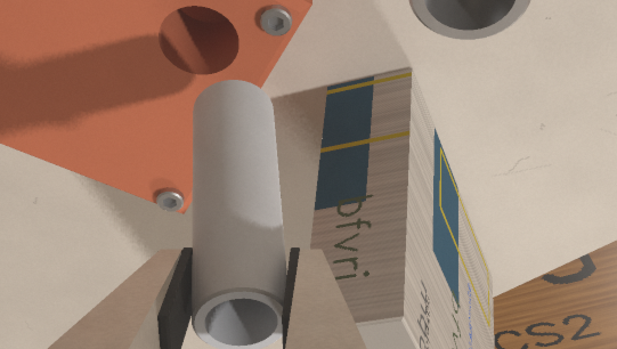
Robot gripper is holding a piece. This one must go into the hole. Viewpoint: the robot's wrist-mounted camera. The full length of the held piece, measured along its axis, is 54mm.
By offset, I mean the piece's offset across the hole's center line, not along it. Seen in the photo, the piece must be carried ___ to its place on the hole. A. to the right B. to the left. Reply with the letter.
B
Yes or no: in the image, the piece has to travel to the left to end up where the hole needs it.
Yes
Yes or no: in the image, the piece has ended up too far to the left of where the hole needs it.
No
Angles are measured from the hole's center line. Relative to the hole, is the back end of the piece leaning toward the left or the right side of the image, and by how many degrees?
Toward the right side, 6 degrees
